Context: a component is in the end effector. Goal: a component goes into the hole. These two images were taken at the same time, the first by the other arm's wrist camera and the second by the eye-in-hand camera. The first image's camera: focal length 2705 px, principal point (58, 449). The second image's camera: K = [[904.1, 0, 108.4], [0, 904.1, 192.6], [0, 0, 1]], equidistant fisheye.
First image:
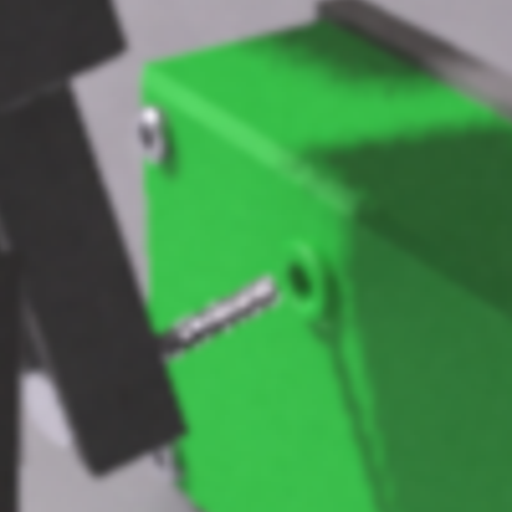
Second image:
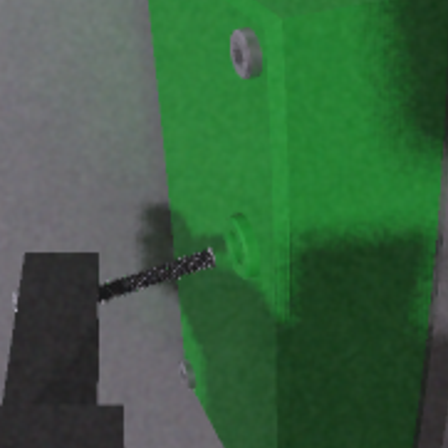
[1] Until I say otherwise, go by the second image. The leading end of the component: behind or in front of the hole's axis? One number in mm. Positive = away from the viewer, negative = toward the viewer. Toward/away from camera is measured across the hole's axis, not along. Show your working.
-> The second image: tip at (213, 256), hole at (234, 248)
The first image: tip at (270, 289), hole at (299, 286)
Let g be the gap along the axis, d the offset away from the second image's camera, and s the offset downward in the second image
s ≈ 0.3 mm
In the second image it looks 2.9 mm out along the axis: 0.96 g + 0.28 d = 2.9
In the first image it looks -0.4 mm across the axis (down is positive): 1.0 d - 0.09 s = -0.4
Solving: g = 3.1 mm, d = -0.4 mm
Final answer: -0.4
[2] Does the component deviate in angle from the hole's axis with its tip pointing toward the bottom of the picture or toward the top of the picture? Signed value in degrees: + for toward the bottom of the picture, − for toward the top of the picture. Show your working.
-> Tip at (213, 256)
10 mm back along its center line: (142, 280)
If it were straight, that would be at (142, 275)
The difference has a component of 4.5 px toward the bottom of the picture
At about 7.61 px/mm, that's 4.5 / 7.61 = 0.6 mm
Its rear end leans asin(0.6 / 10) = 3° that way, so its tip points toward the top of the picture
Final answer: -3
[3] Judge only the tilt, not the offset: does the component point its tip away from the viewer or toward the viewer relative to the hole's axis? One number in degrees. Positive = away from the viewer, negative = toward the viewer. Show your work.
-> If it were straight, the component would be seen about 75° from end-on
It's seen about 86° from end-on
Its rear end leans 86 - 75 = 11° away from the viewer, so its tip points toward the viewer
Final answer: -11
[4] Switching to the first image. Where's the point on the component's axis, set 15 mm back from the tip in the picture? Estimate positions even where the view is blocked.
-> (149, 355)
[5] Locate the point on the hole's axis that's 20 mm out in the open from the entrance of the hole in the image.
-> (116, 340)
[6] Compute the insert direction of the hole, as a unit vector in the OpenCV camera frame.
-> [0.88, -0.27, 0.38]
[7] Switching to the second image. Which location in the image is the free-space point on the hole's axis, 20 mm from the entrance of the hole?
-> (90, 285)
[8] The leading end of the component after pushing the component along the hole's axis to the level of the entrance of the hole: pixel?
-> (236, 250)
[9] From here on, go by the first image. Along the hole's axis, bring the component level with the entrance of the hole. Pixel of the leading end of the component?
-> (299, 281)
